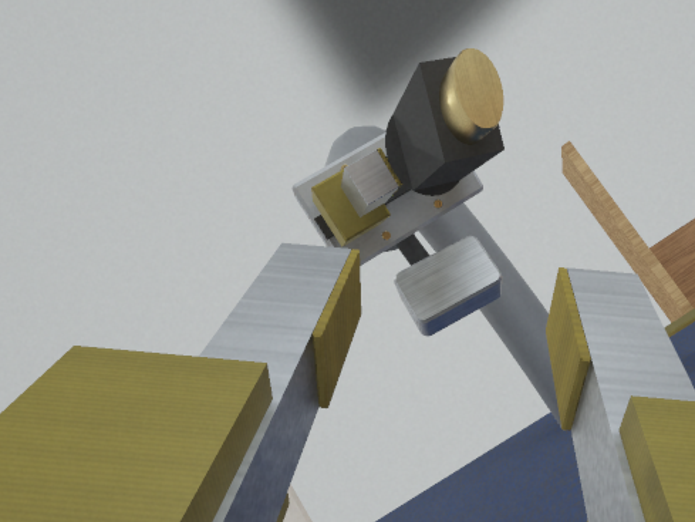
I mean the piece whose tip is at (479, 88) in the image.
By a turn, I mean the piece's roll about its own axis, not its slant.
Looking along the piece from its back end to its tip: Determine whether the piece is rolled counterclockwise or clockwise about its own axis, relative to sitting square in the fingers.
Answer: Counterclockwise
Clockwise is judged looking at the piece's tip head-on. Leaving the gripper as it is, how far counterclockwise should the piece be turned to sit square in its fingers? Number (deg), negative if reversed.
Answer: 17
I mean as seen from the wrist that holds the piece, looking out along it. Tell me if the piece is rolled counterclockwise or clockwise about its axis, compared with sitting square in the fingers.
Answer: Counterclockwise
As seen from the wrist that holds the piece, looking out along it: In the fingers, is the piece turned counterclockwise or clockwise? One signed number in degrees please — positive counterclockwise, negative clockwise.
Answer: 17
